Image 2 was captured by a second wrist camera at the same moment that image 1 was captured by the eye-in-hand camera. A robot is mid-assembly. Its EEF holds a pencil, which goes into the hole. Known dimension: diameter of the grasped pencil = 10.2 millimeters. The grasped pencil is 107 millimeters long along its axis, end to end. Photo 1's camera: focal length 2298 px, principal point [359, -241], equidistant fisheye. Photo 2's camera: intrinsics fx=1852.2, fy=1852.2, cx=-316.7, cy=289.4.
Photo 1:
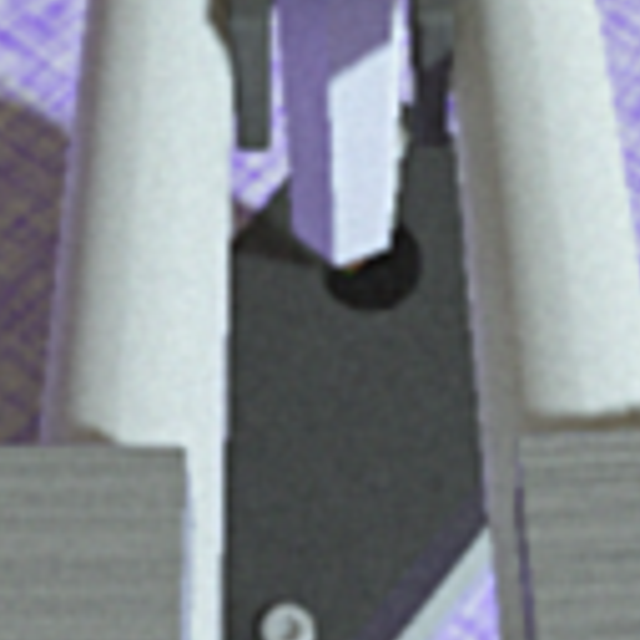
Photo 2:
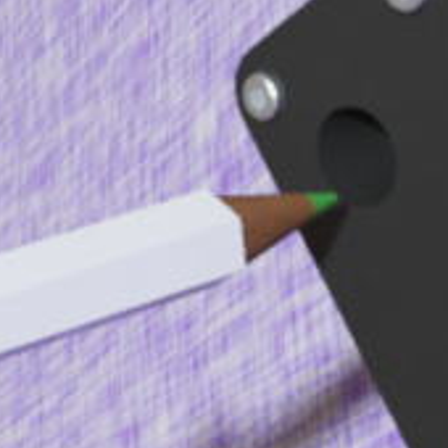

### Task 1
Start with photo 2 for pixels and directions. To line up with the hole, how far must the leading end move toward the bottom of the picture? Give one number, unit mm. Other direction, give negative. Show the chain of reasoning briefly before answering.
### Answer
Leading end at [333, 197], hole at [355, 157]
Gap along the axis ≈ 4.5 mm
Pushed straight in, it lands at [365, 187]
Its miss has a component of 31.5 px toward the bottom of the picture
Scale that way ≈ 9.56 px/mm
Offset = 31.5 / 9.56 = 3.3 mm
Answer: -3.3
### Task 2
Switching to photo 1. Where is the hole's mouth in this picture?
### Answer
[370, 262]
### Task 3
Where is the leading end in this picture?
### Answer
[345, 268]
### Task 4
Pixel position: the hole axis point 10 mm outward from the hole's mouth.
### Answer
[370, 231]
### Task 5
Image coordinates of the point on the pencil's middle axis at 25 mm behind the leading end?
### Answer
[343, 183]
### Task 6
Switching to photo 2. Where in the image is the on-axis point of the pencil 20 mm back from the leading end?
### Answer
[183, 247]
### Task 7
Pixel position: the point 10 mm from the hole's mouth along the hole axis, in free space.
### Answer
[283, 180]
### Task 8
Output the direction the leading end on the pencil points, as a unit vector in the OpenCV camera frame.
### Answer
[0.88, -0.27, 0.39]
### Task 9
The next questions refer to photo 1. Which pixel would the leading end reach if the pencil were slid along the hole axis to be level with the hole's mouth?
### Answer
[345, 281]
